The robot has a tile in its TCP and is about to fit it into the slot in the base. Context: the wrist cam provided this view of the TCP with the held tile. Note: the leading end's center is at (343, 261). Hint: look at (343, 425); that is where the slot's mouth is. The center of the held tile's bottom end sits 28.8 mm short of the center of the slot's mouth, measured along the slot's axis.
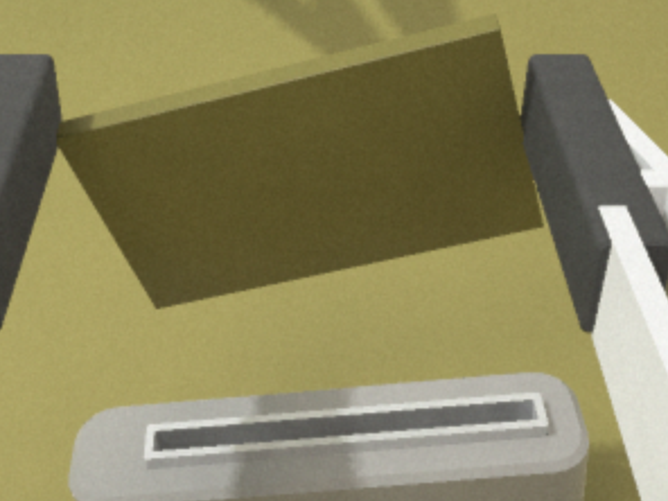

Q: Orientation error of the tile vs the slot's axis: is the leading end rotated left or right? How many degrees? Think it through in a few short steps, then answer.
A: Leading end at (343, 261)
30 mm back along its center line: (291, 133)
If it were straight, that would be at (329, 116)
The difference has a component of 39.6 px left
At about 6.69 px/mm, that's 39.6 / 6.69 = 5.9 mm
Its upper end leans asin(5.9 / 30) = 11° that way, so its leading end points right
Answer: 11 deg right
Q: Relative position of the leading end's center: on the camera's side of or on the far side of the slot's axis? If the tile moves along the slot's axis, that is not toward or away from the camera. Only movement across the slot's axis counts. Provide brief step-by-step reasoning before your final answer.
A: Leading end at (343, 261), slot at (343, 425)
Gap along the axis ≈ 28.8 mm
Pushed straight in, it lands at (354, 376)
Its miss has a component of 47.0 px away from the camera
Scale that way ≈ 4.57 px/mm
Offset = 47.0 / 4.57 = 10.3 mm
Answer: far side
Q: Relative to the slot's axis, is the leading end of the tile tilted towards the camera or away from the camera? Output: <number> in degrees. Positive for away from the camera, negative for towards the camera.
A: 4
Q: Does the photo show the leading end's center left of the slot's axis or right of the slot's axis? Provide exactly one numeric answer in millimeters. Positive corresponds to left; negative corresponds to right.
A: -2.9
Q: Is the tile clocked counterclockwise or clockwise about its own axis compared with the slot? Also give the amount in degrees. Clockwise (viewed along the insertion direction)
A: 1 deg clockwise
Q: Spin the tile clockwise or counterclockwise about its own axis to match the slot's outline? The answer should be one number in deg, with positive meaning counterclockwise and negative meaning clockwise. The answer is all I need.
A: 1
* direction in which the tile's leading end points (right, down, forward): [0.29, 0.73, 0.62]
